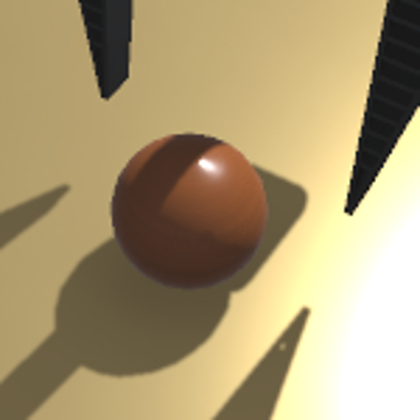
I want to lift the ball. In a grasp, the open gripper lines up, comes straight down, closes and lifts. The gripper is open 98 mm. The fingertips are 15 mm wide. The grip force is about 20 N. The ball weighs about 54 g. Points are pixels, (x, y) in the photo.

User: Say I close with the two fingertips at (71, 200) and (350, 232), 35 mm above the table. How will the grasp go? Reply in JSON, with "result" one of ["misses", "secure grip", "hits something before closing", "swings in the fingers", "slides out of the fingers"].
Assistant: {"result": "secure grip"}
